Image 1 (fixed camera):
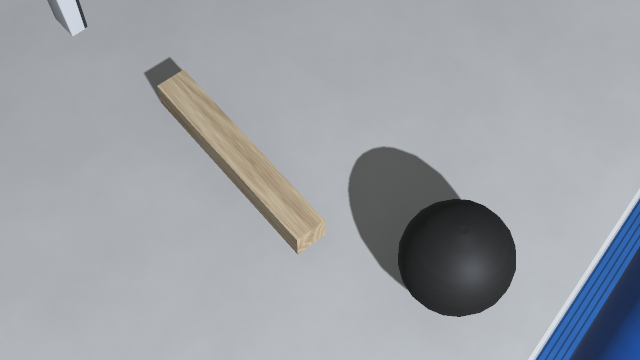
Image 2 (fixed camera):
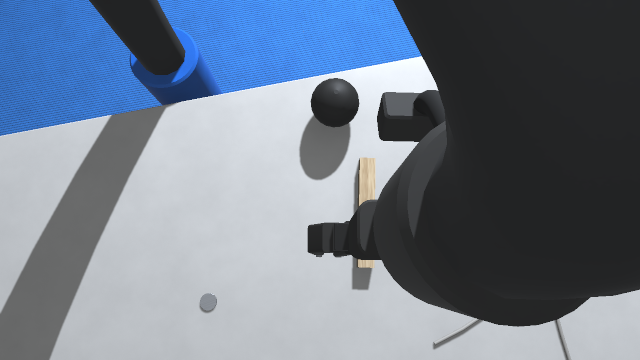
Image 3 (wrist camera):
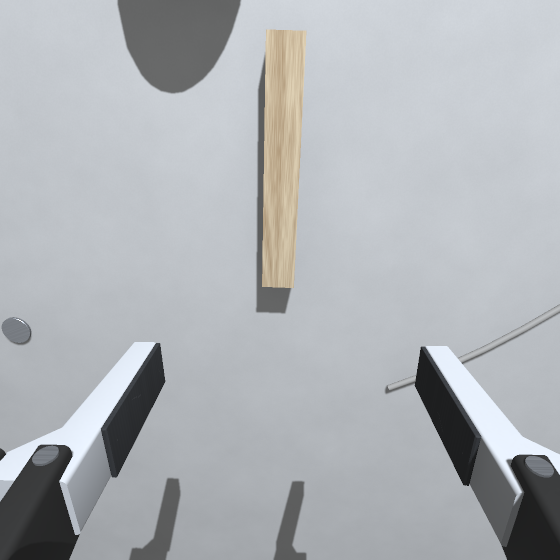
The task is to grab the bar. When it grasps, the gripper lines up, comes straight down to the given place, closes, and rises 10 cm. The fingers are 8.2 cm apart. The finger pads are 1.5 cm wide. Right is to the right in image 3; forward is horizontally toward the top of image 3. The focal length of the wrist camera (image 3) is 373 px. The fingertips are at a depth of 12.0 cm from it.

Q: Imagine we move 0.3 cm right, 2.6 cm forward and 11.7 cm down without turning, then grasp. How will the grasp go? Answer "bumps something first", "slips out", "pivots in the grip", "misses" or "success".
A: success
